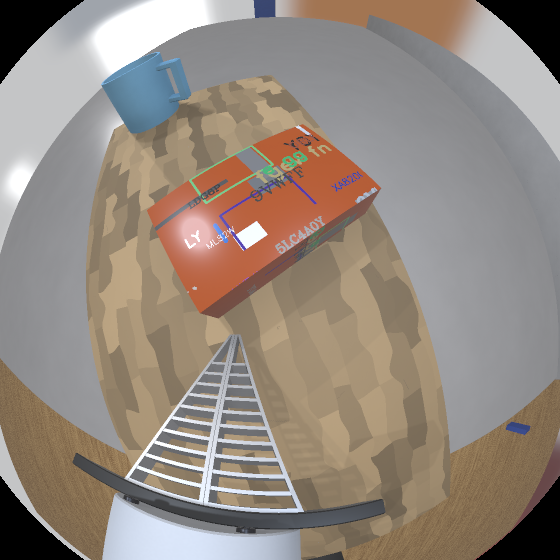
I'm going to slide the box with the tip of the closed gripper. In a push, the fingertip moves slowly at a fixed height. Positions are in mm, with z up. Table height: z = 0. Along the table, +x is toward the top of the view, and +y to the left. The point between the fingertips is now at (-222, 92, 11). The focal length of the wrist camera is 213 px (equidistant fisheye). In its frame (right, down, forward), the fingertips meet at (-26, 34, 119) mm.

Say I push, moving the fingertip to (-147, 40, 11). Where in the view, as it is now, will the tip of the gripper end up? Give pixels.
(319, 223)

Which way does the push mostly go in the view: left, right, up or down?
up

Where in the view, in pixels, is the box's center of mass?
(263, 205)

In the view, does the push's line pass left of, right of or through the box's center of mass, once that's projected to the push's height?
Right of it

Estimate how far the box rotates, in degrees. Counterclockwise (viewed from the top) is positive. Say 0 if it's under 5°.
9

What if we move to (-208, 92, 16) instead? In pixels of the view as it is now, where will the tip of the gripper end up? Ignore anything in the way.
(234, 313)
